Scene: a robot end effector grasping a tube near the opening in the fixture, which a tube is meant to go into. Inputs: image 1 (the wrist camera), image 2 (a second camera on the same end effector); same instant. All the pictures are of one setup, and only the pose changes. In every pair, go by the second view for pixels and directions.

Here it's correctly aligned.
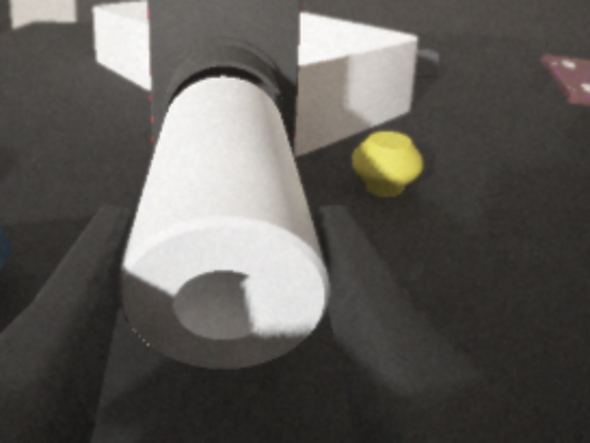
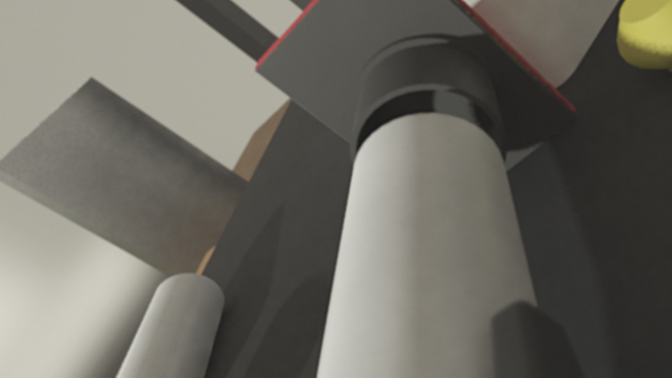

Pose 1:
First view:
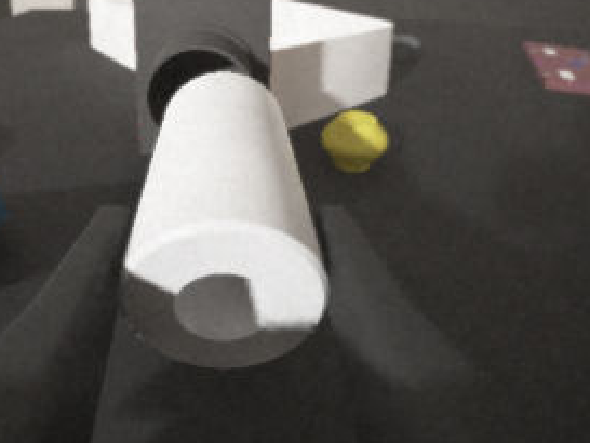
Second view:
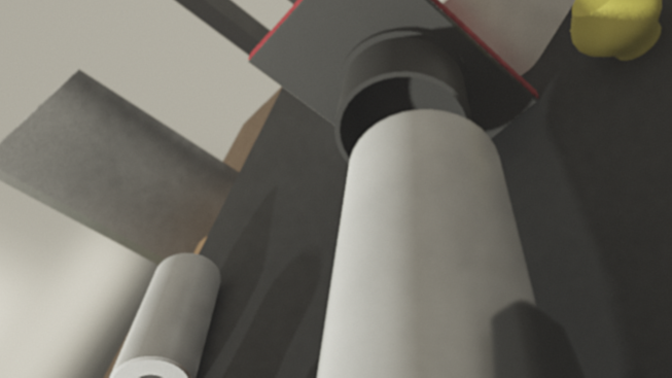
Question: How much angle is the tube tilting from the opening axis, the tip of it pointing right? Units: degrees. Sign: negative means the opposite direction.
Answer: 0
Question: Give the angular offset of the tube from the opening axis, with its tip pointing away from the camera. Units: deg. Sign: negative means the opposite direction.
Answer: 0
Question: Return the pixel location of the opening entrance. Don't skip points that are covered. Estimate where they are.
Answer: (403, 133)
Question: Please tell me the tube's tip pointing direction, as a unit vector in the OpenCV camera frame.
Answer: [-0.02, -0.51, 0.86]
